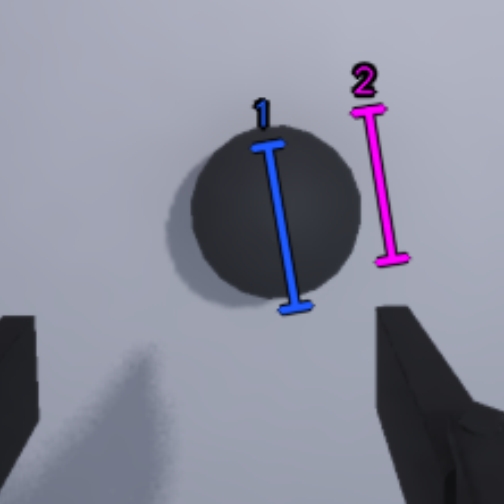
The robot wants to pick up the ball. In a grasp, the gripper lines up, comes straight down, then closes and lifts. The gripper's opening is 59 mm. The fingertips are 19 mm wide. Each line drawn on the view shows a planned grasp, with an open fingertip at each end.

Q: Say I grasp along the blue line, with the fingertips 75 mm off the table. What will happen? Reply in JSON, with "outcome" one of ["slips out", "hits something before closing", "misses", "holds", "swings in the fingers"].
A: {"outcome": "misses"}
